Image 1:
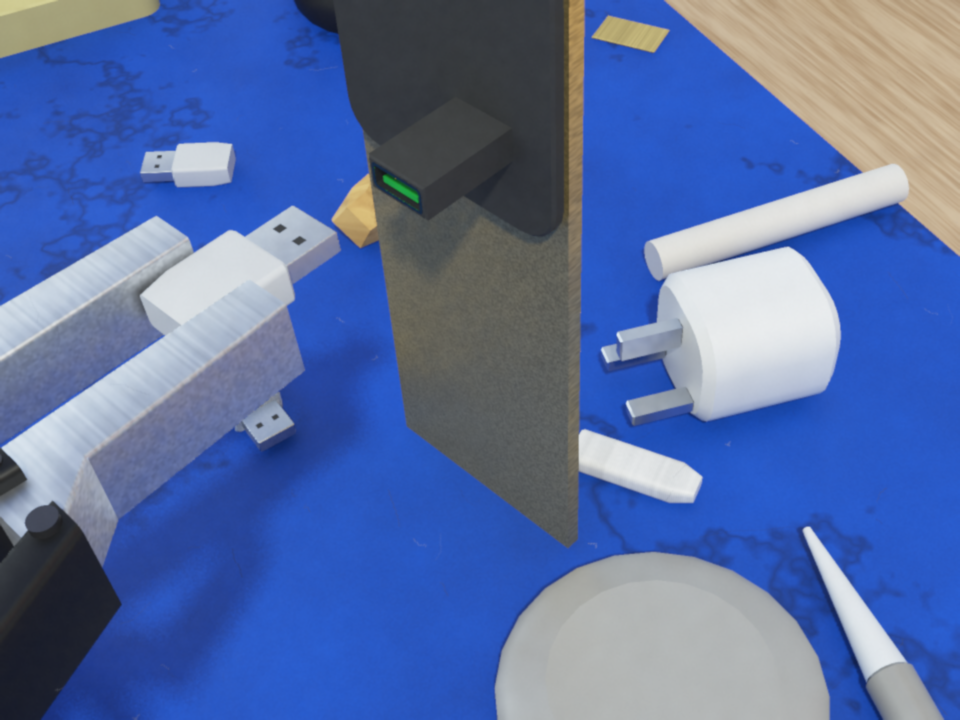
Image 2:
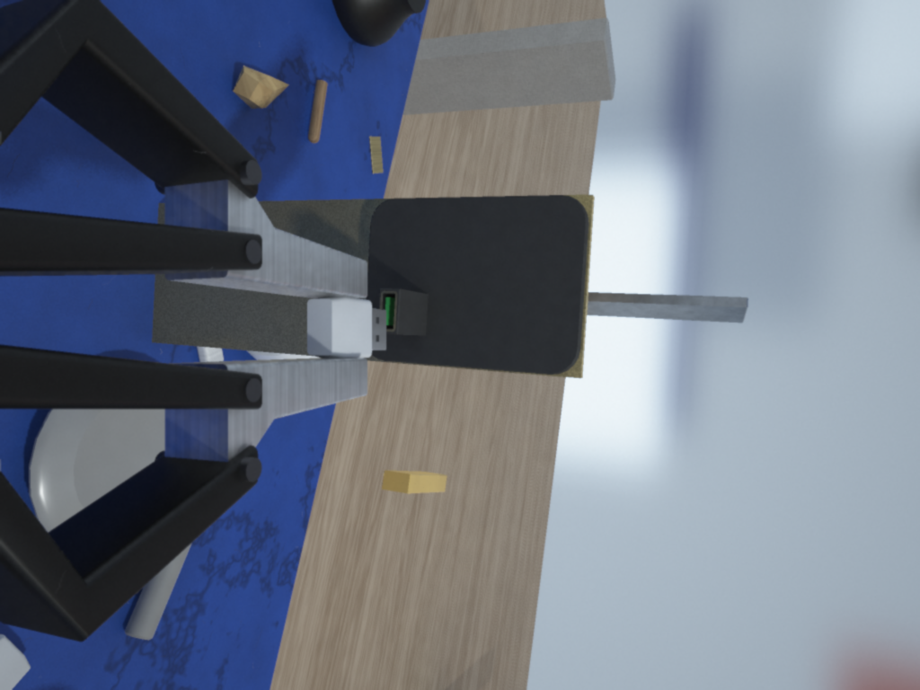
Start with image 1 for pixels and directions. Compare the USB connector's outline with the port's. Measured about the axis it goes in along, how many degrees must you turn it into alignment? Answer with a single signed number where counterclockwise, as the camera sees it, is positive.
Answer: -4 degrees
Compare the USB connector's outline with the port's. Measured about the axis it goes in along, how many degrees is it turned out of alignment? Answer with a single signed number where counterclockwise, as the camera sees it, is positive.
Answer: +4 degrees
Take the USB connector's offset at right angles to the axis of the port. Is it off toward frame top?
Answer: Yes
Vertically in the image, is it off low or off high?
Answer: High
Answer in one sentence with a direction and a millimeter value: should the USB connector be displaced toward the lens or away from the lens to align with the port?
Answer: It should be displaced 12 mm away from the lens.
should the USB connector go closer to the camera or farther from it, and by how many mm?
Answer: farther from the camera, 12 mm
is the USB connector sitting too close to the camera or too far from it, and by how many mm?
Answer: too close to the camera, 12 mm
